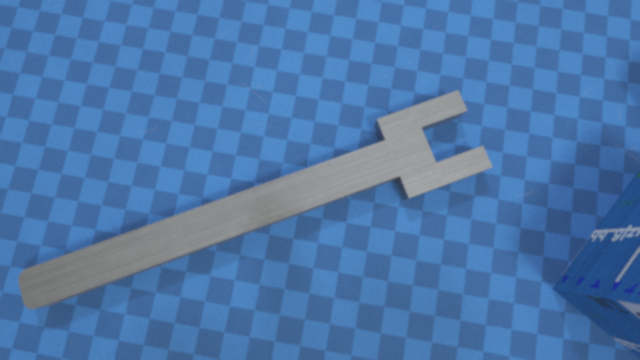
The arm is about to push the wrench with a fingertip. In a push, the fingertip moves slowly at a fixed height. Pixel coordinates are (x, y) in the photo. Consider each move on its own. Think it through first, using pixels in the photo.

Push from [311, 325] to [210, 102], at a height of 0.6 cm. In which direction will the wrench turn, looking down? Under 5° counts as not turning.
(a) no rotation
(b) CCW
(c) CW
Center of mass: [277, 201]
Looking along the push, its line passes 0.9 cm left of the center of mass.
Pushing on the left turns it clockwise.
Answer: c

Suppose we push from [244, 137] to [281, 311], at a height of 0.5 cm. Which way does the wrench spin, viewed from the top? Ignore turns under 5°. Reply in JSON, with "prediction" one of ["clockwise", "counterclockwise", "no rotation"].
Center of mass: [277, 201]
Looking along the push, its line passes 0.9 cm right of the center of mass.
Pushing on the right turns it counterclockwise.
Answer: {"prediction": "counterclockwise"}

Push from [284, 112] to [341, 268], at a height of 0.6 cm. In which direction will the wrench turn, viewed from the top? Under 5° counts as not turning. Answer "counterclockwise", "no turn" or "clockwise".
Center of mass: [277, 201]
Looking along the push, its line passes 1.7 cm left of the center of mass.
Pushing on the left turns it clockwise.
Answer: clockwise

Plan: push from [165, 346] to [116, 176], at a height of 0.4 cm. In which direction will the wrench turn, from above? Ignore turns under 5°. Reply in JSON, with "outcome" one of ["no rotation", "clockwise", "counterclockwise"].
Center of mass: [277, 201]
Looking along the push, its line passes 6.7 cm left of the center of mass.
Pushing on the left turns it clockwise.
Answer: {"outcome": "clockwise"}

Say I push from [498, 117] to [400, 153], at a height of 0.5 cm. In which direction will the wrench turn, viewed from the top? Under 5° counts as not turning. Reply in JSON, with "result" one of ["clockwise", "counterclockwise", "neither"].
Center of mass: [277, 201]
Looking along the push, its line passes 0.1 cm right of the center of mass.
That leaves almost no lever to turn it.
Answer: {"result": "neither"}

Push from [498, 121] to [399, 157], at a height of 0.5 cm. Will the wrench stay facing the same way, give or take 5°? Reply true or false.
Center of mass: [277, 201]
The line of the push goes through the center of mass.
That leaves almost no lever to turn it.
Answer: true

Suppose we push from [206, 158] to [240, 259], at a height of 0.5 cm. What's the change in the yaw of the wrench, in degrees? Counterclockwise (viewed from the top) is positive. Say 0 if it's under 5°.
Center of mass: [277, 201]
Looking along the push, its line passes 2.4 cm right of the center of mass.
Pushing on the right turns it counterclockwise.
Answer: 21

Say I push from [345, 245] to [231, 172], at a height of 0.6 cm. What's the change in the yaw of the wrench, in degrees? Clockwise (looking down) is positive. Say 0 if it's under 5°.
Center of mass: [277, 201]
The line of the push goes through the center of mass.
That leaves almost no lever to turn it.
Answer: 0
